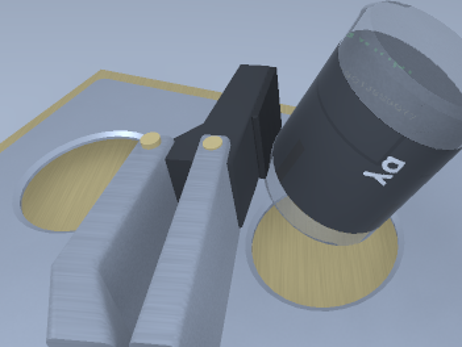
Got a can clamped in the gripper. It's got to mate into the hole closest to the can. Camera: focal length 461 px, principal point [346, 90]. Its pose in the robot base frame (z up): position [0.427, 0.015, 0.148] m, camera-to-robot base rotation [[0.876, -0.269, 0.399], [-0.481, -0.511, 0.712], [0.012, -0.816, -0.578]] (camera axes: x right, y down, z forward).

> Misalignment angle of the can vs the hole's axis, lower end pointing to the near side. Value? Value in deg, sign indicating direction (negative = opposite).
-6
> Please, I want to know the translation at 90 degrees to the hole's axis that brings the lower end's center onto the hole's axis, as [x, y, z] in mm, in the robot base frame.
[-1.1, -3.6, 0.0]
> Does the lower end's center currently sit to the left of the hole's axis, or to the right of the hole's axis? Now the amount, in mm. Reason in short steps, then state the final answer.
Lower end at [322, 187], hole at [325, 235]
Gap along the axis ≈ 20.2 mm
Pushed straight in, it lands at [323, 226]
Its miss has a component of 1.6 px left
Scale that way ≈ 2.84 px/mm
Offset = 1.6 / 2.84 = 0.6 mm
Final answer: Left, 0.6 mm
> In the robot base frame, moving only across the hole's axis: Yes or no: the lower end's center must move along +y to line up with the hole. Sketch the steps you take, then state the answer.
Move right ≈ 0.6 mm, along [0.90, -0.43, 0.00]
Move to the far side ≈ -3.7 mm, along [0.43, 0.90, 0.00]
y: 0.6 × -0.43 + -3.7 × 0.9 = -3.6 mm
Final answer: No
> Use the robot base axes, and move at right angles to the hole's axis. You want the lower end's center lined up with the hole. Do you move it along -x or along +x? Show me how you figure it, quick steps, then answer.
Move right ≈ 0.6 mm, along [0.90, -0.43, 0.00]
Move to the far side ≈ -3.7 mm, along [0.43, 0.90, 0.00]
x: 0.6 × 0.9 + -3.7 × 0.43 = -1.1 mm
Final answer: -x
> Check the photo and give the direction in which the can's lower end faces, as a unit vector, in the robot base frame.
[-0.39, 0.29, -0.87]
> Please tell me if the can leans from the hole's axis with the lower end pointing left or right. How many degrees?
Left, 29°
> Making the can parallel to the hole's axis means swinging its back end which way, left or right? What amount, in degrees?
Left, 29°
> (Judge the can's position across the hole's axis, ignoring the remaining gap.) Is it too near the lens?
No
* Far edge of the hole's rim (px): [323, 181]
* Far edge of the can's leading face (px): [323, 143]
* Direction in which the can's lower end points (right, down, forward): [-0.49, 0.67, 0.55]
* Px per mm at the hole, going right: 2.9
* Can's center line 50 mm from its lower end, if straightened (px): [319, 57]
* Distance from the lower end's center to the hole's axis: 3.8 mm
